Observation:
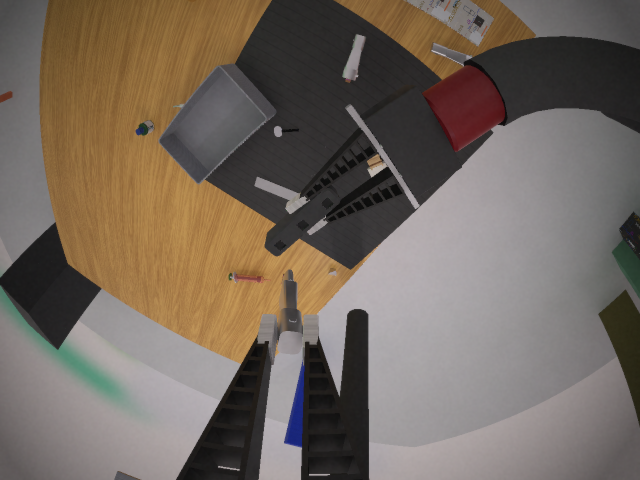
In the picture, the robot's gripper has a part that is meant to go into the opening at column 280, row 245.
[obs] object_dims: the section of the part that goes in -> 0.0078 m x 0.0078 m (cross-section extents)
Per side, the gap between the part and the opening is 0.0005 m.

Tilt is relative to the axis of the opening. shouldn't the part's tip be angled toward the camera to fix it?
yes

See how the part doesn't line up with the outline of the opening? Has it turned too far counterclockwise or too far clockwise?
counterclockwise

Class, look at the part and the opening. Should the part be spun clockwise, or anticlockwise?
clockwise

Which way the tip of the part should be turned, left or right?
It should be turned to the right.

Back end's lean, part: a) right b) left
a

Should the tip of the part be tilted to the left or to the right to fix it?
The tip should be tilted to the right.

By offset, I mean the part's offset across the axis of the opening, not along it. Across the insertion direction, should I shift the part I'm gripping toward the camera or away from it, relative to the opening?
I should shift it away from the camera.

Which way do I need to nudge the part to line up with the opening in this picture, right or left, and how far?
Left, 8.3 mm
